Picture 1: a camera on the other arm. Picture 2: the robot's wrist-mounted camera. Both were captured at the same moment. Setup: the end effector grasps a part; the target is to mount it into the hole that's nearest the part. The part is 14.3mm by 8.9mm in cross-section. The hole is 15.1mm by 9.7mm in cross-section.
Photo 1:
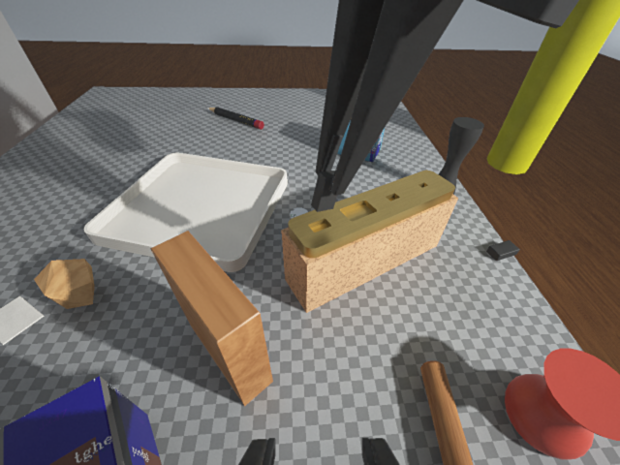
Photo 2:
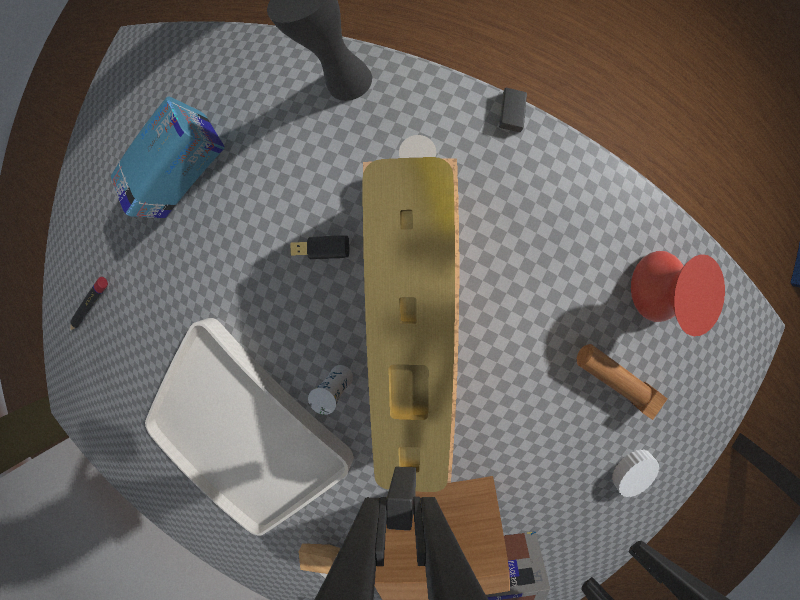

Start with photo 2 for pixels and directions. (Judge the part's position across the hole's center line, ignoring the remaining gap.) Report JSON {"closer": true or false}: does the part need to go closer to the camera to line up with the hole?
{"closer": false}
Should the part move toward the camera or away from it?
away
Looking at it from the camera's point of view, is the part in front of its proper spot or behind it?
front
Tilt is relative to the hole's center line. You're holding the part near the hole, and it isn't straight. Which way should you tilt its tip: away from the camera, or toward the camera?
toward
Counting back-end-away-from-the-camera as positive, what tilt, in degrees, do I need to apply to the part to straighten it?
11 degrees
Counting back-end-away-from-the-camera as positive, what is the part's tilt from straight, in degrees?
-11 degrees
